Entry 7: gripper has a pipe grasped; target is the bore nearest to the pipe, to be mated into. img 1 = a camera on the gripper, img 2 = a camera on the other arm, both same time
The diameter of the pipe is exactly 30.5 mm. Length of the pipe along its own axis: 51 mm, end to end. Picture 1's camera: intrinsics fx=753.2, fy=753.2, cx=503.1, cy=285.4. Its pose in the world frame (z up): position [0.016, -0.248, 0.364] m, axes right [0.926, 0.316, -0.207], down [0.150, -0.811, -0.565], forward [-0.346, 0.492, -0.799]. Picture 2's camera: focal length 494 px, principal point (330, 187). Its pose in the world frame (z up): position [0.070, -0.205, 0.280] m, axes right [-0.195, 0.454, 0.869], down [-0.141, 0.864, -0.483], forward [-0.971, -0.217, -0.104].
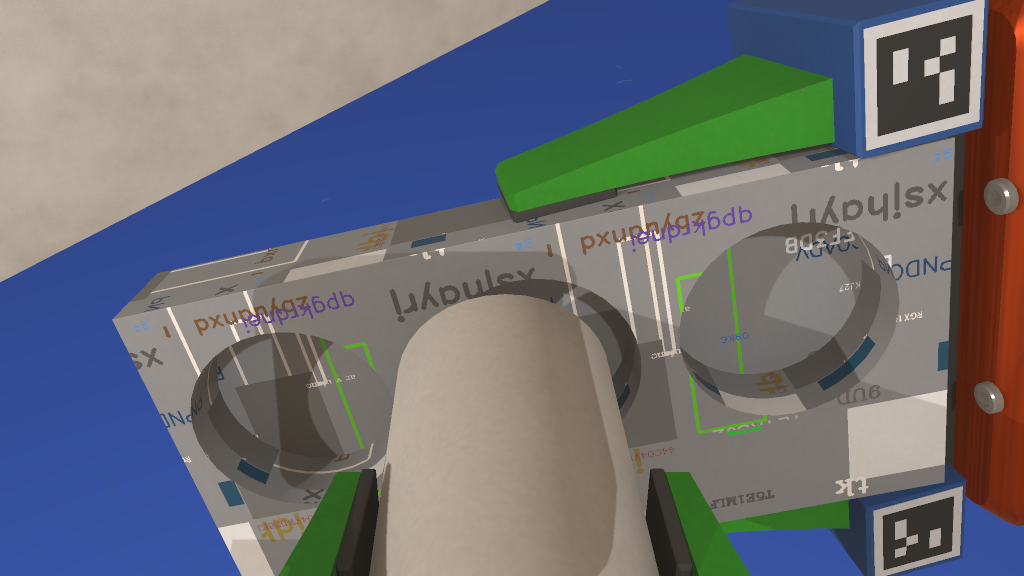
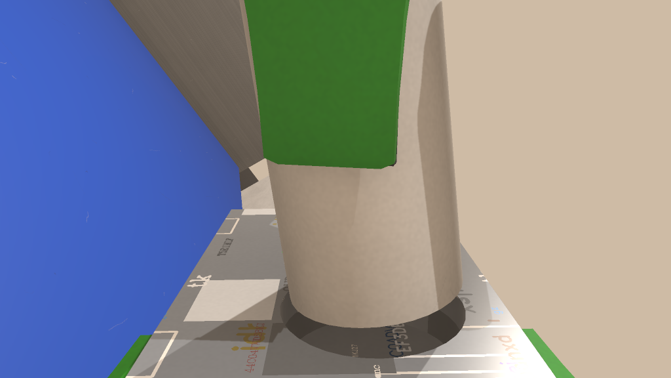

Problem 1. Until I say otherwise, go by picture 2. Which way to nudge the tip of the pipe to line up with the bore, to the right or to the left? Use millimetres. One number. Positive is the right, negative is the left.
-1
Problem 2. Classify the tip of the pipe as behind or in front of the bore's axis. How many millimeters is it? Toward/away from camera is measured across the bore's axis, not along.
Behind, 5 mm
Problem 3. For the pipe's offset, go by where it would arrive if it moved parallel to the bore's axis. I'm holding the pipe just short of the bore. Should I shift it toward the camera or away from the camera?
I should shift it toward the camera.
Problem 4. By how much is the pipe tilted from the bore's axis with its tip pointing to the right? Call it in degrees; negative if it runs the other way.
7
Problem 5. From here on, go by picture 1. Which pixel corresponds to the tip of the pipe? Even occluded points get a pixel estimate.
(503, 383)
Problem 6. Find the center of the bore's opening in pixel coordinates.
(535, 375)
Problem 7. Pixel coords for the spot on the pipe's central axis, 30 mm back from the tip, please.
(512, 556)
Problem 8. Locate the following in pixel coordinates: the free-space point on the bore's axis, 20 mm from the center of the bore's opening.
(543, 461)
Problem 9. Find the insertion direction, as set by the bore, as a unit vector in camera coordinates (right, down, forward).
[-0.01, -0.43, 0.90]
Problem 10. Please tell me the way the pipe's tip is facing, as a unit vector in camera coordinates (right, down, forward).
[-0.03, -0.53, 0.85]
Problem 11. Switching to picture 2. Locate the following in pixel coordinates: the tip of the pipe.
(374, 282)
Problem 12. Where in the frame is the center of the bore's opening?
(371, 304)
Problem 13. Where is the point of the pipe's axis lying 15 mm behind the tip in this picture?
(364, 202)
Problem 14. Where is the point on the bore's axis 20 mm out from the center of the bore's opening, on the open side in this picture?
(372, 191)
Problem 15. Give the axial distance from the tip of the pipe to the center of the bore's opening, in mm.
2 mm
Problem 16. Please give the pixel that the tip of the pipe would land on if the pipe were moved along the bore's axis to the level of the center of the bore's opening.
(374, 292)
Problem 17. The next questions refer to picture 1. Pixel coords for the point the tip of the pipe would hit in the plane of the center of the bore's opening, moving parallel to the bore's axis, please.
(503, 375)
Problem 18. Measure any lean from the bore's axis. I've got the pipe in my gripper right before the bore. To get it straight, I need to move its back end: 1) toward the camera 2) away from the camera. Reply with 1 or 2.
1
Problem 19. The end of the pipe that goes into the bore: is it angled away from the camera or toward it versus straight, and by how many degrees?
Toward the camera, 7°
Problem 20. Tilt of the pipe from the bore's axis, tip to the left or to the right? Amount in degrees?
Left, 1°
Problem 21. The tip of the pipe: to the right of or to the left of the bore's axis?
Left
